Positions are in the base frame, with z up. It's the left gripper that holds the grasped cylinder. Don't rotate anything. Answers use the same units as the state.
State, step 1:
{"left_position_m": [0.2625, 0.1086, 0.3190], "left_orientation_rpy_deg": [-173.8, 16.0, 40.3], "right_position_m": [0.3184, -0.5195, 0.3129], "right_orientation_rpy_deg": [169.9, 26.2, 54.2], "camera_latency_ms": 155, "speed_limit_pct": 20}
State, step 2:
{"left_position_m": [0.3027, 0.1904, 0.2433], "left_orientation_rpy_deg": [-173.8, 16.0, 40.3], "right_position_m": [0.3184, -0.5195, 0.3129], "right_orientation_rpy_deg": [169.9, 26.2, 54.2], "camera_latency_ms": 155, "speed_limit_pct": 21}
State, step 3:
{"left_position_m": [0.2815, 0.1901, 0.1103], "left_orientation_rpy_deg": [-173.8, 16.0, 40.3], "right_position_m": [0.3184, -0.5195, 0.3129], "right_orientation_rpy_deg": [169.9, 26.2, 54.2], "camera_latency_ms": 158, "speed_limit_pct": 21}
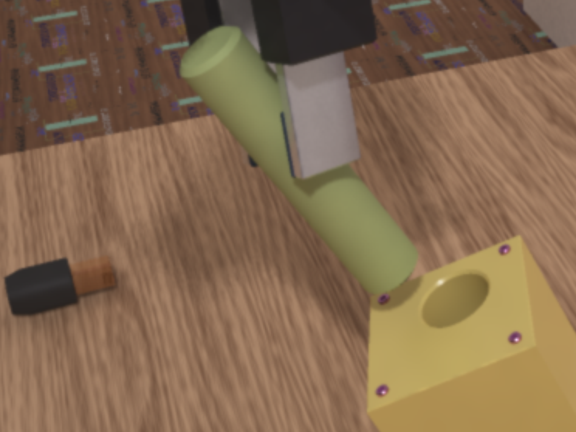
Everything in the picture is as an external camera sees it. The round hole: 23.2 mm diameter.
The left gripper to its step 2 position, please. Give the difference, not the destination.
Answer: [0.0212, 0.0003, 0.1330]
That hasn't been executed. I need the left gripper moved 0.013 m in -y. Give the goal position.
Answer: [0.2815, 0.1771, 0.1103]
